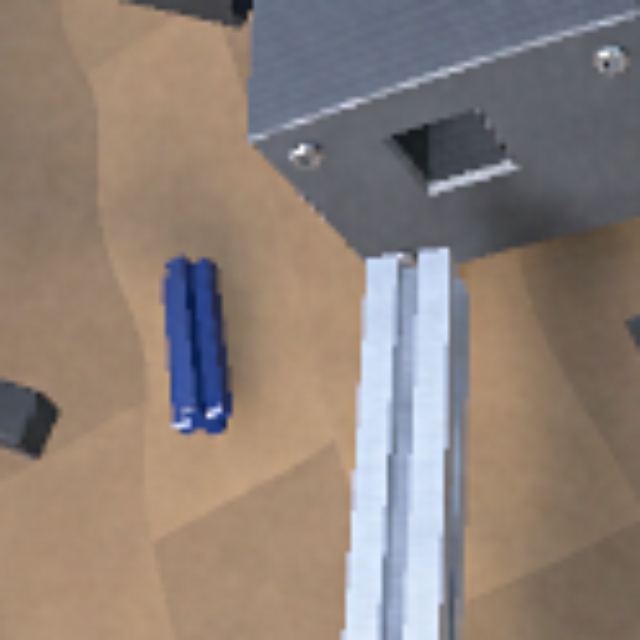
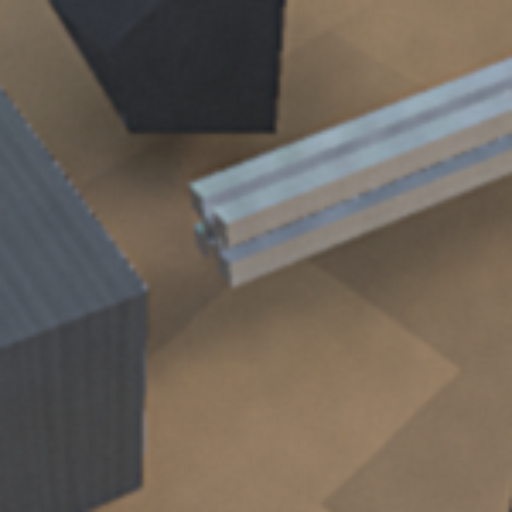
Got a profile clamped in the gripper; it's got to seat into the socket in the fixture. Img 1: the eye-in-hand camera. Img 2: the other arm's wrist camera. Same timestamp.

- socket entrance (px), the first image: (451, 153)
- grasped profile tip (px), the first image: (419, 277)
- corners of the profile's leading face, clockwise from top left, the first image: (367, 258), (449, 247), (469, 296), (391, 306)
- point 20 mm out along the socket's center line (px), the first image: (459, 282)
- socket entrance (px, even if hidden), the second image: (67, 256)
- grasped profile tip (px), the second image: (210, 235)
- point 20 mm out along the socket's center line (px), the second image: (205, 205)
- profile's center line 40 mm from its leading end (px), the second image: (476, 129)
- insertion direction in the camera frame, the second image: [-0.90, 0.36, -0.26]
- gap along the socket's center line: 17.8 mm
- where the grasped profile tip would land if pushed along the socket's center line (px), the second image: (86, 283)
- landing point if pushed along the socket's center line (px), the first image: (414, 164)

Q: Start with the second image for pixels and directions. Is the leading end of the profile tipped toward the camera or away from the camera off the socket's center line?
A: away

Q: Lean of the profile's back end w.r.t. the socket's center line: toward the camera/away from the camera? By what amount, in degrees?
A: toward, 4°

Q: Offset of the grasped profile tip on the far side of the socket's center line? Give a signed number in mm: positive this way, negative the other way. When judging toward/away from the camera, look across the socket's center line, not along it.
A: -3.4

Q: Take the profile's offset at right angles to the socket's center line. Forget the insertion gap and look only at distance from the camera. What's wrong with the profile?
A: Too close to the camera.

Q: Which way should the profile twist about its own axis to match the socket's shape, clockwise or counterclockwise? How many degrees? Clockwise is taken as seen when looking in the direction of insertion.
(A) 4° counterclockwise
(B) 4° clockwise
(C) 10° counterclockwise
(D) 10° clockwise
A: C

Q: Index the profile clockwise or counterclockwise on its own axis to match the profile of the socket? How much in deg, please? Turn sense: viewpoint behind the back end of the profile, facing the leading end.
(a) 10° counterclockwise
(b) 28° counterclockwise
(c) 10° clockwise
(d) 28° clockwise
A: a

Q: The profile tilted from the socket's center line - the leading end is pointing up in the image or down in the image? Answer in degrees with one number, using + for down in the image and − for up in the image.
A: 1

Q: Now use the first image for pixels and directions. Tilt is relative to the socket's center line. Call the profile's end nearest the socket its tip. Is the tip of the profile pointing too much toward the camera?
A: No

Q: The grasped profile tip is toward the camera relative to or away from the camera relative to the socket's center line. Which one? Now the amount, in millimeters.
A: away, 2.0 mm

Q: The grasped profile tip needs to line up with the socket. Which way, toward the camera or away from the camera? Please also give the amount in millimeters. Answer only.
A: toward, 2.0 mm

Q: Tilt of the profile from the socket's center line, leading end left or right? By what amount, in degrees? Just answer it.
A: right, 3°

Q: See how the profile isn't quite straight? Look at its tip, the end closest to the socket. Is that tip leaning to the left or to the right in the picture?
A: Right
